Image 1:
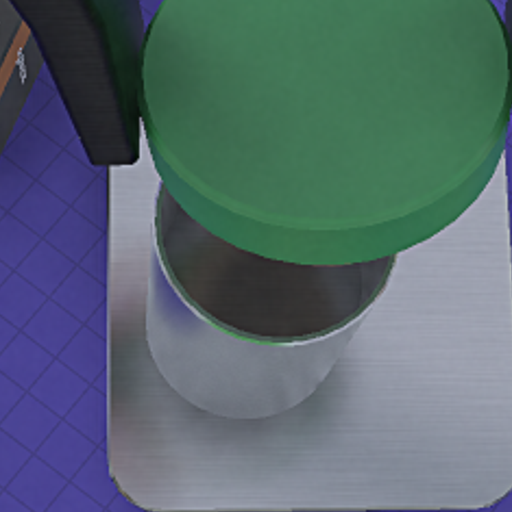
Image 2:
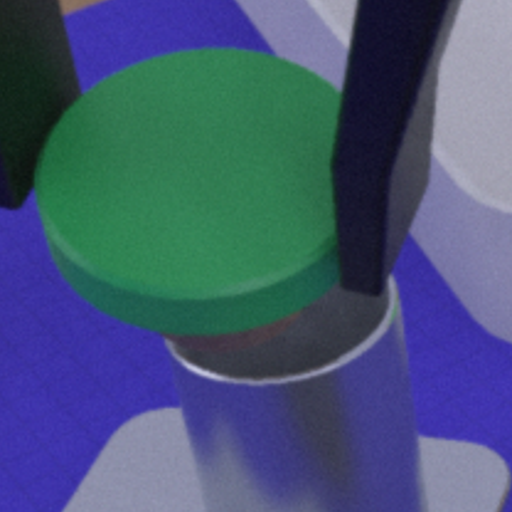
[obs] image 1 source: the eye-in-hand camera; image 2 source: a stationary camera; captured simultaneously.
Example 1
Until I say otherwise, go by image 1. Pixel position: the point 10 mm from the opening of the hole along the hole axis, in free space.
(286, 200)

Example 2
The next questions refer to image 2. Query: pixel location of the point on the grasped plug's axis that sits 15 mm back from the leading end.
(214, 217)

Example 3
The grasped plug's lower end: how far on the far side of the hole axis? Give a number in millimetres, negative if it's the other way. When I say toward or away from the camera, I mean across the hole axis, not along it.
-0.1

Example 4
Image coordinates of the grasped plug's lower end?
(225, 281)

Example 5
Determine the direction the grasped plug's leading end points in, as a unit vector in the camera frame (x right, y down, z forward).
[-0.05, 0.63, 0.78]

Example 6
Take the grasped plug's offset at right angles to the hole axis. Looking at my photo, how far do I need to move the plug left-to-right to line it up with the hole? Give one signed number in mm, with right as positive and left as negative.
+7.5 mm

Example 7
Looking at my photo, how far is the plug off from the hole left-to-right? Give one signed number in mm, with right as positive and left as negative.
-7.5 mm

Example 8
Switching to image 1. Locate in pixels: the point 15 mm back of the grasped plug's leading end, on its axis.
(326, 121)

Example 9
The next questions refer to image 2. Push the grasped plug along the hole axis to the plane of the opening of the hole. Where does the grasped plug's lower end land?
(232, 316)

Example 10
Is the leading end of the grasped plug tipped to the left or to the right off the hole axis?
left

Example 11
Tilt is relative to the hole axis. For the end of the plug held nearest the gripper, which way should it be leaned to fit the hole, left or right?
left

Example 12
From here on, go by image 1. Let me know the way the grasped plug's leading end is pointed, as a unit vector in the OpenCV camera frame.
[0.02, 0.41, 0.91]

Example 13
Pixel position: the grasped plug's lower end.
(328, 186)

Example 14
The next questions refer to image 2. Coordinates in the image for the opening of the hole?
(280, 306)

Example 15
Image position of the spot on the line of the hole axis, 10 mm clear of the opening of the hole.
(270, 253)

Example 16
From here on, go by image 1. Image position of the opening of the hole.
(278, 224)

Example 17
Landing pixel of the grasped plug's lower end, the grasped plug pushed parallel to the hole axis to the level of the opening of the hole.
(321, 202)

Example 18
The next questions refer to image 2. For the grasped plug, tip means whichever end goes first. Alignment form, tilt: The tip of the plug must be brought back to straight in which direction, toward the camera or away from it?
The tip must be brought back 16° toward the camera.

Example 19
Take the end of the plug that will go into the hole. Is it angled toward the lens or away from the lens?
Away from the lens

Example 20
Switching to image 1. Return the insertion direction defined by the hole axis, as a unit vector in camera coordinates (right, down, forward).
[-0.15, 0.20, 0.97]

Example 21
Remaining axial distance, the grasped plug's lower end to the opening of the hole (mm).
6.6 mm

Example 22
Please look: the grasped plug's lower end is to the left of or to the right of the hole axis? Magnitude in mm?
right, 4.8 mm
